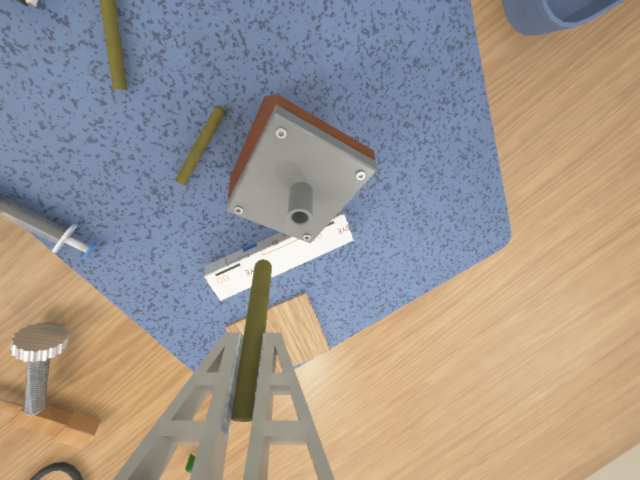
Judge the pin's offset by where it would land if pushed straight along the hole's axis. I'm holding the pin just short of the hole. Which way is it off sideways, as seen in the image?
Left.

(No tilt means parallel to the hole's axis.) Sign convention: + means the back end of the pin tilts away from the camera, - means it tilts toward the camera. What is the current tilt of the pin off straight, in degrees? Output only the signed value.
+2

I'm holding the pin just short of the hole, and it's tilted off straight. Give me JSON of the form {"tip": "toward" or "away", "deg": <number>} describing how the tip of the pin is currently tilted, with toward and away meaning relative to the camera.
{"tip": "toward", "deg": 2}

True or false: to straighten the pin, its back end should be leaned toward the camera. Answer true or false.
true

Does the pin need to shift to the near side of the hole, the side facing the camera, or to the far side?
near

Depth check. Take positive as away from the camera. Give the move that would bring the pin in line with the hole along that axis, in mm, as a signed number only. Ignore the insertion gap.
-6
